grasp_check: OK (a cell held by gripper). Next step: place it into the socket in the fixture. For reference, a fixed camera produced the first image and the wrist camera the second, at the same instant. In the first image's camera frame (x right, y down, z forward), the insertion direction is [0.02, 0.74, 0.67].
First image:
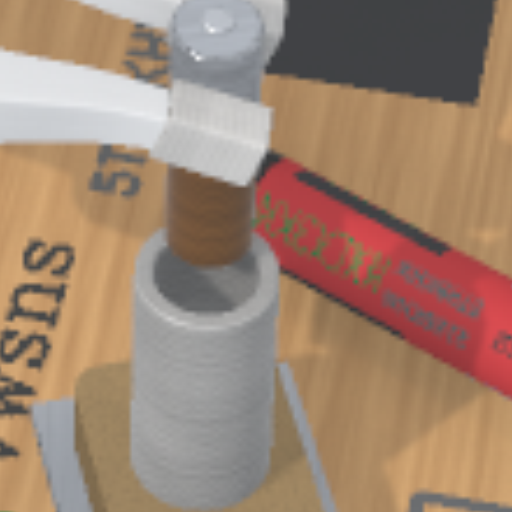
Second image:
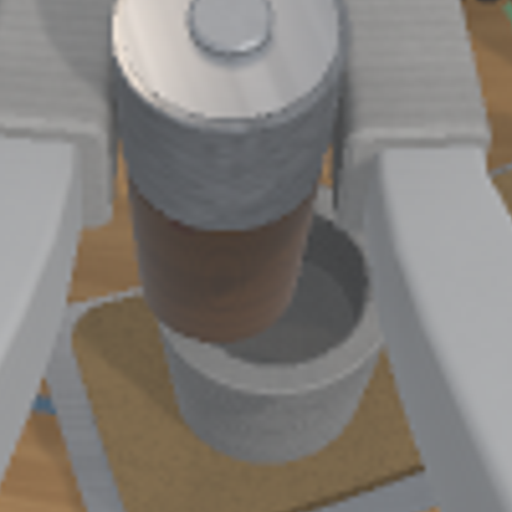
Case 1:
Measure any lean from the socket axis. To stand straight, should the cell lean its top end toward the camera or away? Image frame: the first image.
away

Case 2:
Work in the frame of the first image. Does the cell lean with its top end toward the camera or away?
toward

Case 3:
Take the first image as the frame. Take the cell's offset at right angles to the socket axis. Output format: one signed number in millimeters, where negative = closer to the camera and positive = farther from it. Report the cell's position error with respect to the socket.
5

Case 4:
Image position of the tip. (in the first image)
(209, 234)

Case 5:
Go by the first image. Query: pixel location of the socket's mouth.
(207, 271)

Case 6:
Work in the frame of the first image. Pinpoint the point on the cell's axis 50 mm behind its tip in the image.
(217, 24)

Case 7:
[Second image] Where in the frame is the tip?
(218, 275)

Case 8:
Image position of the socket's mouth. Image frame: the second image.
(276, 281)

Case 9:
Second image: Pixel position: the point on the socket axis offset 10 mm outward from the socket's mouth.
(279, 249)

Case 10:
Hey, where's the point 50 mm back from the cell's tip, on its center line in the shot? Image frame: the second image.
(230, 24)

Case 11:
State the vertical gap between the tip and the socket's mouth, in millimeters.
3 mm

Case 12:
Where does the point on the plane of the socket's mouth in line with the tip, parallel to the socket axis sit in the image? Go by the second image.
(218, 283)

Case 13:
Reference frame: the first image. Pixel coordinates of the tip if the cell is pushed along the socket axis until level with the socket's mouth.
(208, 245)
